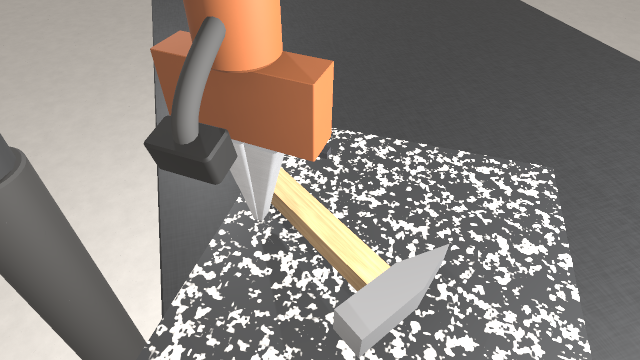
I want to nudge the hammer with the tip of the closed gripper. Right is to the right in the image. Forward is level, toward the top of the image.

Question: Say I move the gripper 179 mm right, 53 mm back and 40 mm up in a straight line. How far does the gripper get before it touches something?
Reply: About 24 mm
